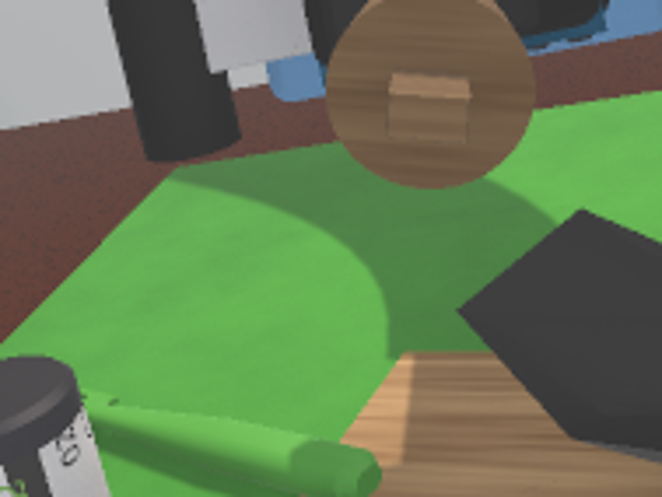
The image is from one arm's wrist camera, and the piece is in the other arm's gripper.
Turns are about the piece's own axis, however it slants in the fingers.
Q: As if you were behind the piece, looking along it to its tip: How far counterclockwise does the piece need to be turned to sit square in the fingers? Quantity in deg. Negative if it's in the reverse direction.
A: -15.5
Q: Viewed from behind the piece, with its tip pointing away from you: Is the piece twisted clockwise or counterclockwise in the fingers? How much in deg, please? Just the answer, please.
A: 15.5° counterclockwise
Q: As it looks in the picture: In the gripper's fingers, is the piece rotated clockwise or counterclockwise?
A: Clockwise
